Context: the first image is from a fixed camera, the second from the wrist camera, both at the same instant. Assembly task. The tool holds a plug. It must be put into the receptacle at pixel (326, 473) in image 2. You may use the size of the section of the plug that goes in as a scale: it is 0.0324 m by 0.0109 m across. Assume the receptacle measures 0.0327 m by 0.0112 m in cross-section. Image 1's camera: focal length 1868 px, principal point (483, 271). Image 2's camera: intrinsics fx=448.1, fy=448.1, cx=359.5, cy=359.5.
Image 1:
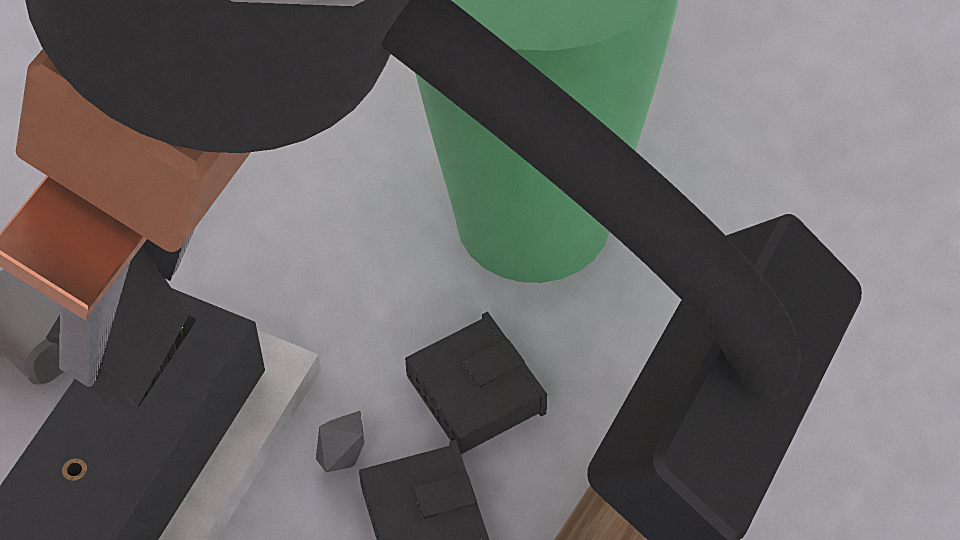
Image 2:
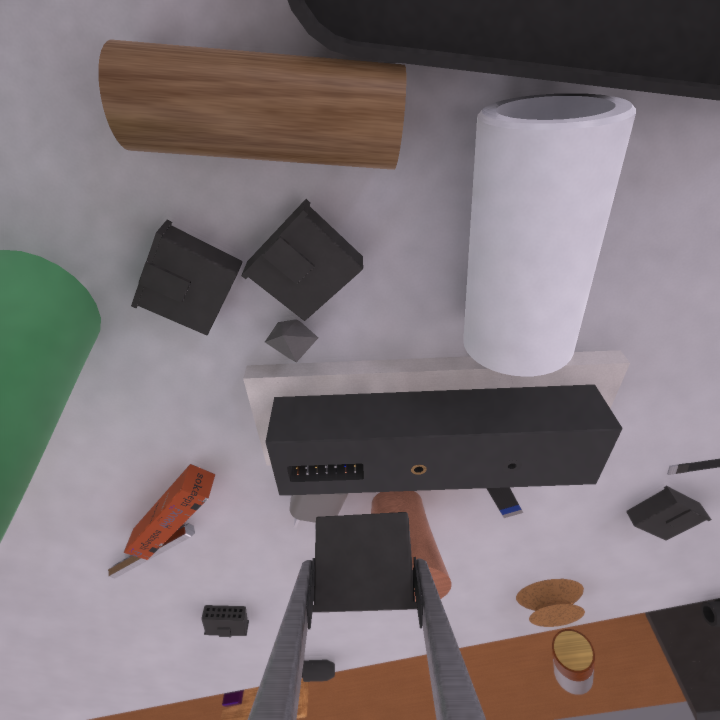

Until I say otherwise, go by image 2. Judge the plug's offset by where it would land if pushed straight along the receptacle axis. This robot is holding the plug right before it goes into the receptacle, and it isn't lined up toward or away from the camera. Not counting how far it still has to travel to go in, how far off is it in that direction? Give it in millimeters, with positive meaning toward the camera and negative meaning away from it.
+15 mm
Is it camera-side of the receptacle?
Yes.
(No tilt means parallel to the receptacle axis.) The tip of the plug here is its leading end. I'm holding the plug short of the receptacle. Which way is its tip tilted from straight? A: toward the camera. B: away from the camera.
A
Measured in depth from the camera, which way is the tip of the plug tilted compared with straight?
Toward the camera
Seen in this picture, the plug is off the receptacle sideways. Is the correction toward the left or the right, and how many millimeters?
Toward the left, 15 mm
